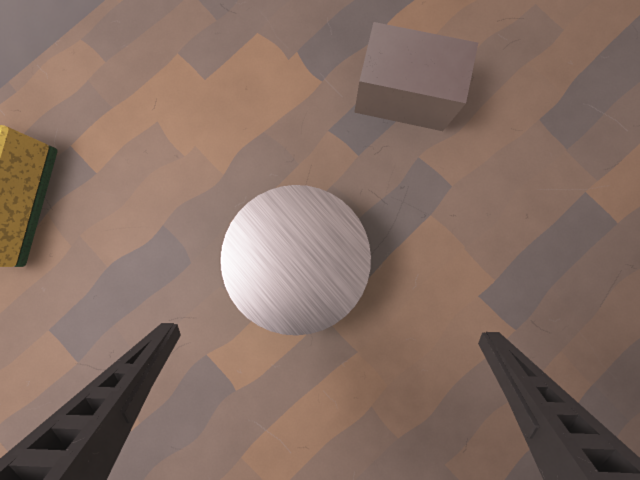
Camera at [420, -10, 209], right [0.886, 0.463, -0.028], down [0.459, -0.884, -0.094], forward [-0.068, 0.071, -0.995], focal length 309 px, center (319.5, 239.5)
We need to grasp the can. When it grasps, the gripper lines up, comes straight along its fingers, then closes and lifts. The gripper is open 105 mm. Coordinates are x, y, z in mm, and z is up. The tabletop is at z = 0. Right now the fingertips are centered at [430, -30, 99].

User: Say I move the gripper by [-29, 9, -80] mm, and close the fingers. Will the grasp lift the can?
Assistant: Yes.

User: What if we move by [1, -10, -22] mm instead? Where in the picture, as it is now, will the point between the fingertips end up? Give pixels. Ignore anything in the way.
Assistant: [318, 345]

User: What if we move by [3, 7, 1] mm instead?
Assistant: [342, 319]

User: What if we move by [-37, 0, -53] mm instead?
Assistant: [266, 279]

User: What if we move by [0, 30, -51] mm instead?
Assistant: [354, 261]
